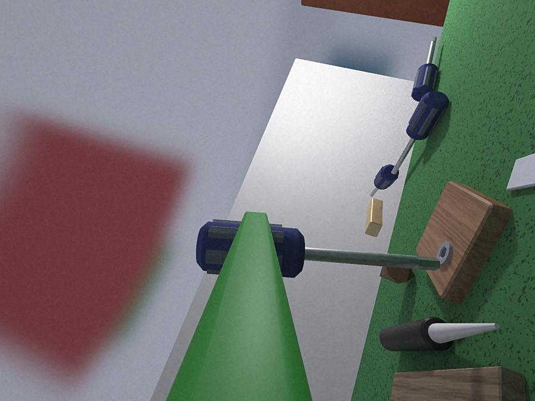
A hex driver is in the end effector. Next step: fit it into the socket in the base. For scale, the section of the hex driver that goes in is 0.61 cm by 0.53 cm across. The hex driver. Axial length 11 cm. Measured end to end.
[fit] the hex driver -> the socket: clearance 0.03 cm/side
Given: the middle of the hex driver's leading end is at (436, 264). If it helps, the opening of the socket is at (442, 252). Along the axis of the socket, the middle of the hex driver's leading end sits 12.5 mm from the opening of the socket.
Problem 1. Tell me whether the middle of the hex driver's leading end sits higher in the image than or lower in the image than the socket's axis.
lower
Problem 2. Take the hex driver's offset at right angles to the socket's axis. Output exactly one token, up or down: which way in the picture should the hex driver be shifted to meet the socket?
up
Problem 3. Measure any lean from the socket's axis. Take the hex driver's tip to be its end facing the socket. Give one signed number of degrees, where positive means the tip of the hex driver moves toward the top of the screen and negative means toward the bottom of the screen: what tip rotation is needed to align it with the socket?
-13
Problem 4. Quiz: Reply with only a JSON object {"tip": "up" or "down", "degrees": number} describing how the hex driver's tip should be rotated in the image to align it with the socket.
{"tip": "down", "degrees": 13}
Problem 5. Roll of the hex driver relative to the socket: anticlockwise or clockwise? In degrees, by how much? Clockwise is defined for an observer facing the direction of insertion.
Can't tell exactly from this view: probably between 14° clockwise and 22° anticlockwise. A closer look or another angle would help.
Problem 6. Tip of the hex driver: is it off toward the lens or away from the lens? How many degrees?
Away from the lens, 13°
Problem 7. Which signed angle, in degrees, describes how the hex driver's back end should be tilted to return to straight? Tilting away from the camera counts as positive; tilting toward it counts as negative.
+13°
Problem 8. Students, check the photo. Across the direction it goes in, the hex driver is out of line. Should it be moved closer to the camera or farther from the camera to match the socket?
Farther
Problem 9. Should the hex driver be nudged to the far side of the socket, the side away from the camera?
Yes
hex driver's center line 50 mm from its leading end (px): (329, 255)
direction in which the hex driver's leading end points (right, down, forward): [1.00, 0.08, 0.00]
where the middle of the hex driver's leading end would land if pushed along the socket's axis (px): (466, 273)
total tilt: 19°
